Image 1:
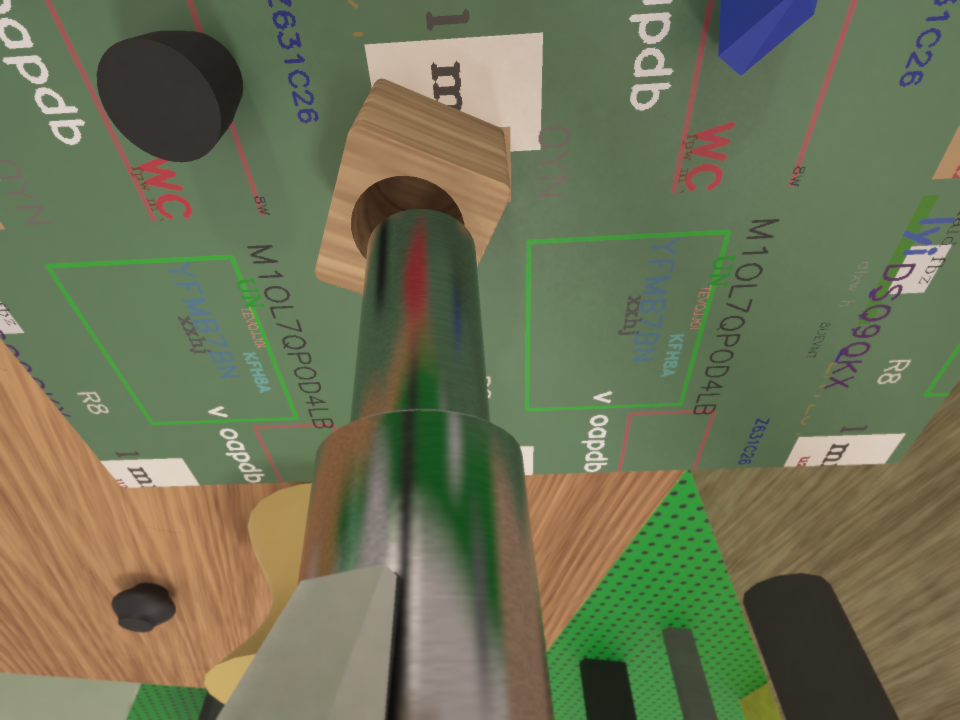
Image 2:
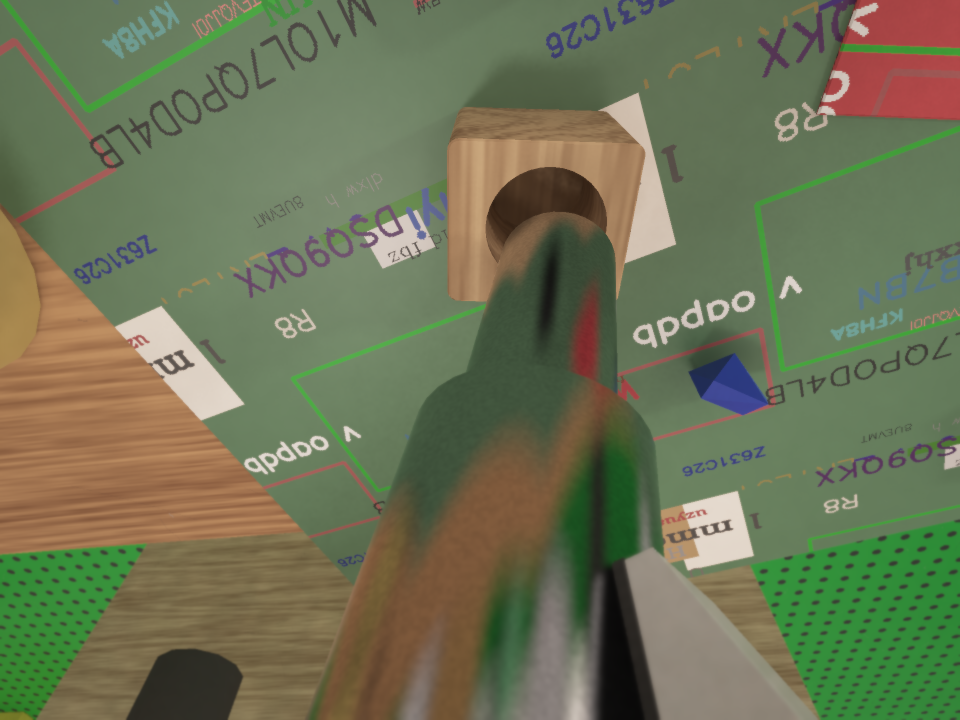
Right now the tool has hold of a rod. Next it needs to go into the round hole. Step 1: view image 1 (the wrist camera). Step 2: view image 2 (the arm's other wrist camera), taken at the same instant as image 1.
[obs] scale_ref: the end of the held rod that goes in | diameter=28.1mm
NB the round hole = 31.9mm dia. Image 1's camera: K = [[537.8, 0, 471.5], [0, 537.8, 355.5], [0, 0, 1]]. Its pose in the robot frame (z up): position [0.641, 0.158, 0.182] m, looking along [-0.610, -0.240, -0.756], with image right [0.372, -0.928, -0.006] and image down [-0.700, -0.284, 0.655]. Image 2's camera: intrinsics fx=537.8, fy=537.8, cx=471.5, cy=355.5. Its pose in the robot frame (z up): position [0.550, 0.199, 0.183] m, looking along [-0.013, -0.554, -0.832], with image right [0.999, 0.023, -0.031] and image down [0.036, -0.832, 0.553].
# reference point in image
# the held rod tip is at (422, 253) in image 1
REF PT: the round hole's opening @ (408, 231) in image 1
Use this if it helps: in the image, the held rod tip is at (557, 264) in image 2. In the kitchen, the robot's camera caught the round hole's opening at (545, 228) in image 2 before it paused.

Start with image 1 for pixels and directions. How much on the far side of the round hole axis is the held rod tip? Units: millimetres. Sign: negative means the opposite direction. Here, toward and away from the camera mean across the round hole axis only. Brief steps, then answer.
Image 1: tip at (422, 253), round hole at (408, 231)
Image 2: tip at (557, 264), round hole at (545, 228)
Let g be the gap along the axis, d the offset away from image 1's camera, and s the offset to the right in image 1
s ≈ 4.7 mm
In image 1 it looks 4.8 mm out along the axis: 0.48 g + 0.88 d - 0.03 s = 4.8
In image 2 it looks 0.7 mm across the axis (right is positive): -0.99 d - 0.16 s = 0.7
Solving: g = 13.0 mm, d = -1.5 mm
Answer: -1.5
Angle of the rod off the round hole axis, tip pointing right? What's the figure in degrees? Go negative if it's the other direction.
-6
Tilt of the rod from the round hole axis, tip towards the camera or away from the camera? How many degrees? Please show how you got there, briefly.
If it were straight, the rod would be seen about 31° from end-on
It's seen about 41° from end-on
Its rear end leans 41 - 31 = 10° away from the camera, so its tip points towards the camera
Answer: towards, 10 deg
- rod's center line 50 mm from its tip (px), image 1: (420, 417)
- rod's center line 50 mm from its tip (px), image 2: (536, 408)
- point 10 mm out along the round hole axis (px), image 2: (549, 243)
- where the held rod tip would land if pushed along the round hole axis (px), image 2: (552, 244)
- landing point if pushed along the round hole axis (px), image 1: (425, 230)
